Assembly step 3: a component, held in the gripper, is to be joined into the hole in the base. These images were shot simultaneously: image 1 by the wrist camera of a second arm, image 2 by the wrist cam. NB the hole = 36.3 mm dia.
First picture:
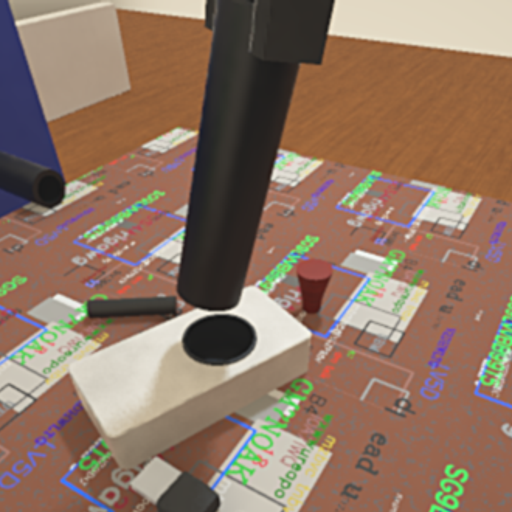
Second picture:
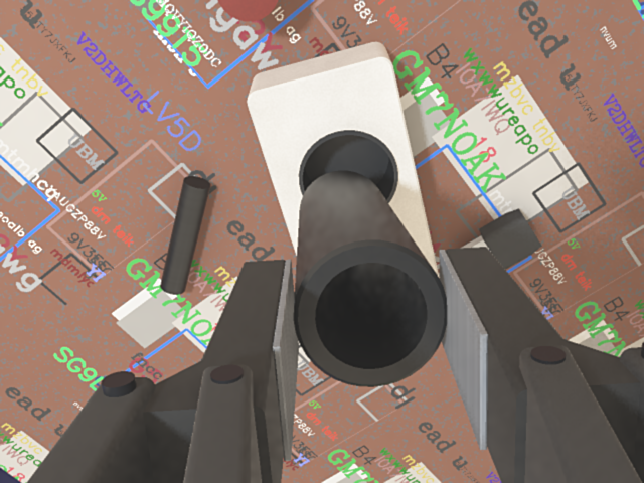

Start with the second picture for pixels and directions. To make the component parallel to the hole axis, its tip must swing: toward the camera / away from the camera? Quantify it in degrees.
toward, 15°
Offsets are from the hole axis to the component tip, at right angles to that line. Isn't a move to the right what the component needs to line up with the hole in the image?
Yes
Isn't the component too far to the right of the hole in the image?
No
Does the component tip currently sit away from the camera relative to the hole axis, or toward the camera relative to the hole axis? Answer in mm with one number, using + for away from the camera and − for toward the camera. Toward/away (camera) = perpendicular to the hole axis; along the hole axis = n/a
2
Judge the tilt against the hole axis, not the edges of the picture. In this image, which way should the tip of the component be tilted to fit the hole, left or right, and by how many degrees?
Right, 2 degrees
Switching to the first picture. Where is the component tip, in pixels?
(208, 292)
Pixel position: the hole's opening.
(219, 337)
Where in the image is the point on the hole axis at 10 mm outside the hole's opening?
(218, 322)
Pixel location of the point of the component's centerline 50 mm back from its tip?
(228, 192)
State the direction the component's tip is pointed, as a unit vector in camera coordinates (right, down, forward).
[-0.24, 0.73, 0.64]
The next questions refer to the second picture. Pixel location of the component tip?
(342, 213)
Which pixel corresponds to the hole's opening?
(348, 178)
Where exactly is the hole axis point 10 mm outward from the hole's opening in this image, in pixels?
(349, 189)
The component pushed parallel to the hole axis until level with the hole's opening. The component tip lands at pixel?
(340, 184)
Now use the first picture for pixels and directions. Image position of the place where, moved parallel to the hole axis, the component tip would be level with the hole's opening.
(213, 334)
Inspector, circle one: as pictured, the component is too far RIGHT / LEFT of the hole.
Left
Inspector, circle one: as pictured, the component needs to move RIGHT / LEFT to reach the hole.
Right
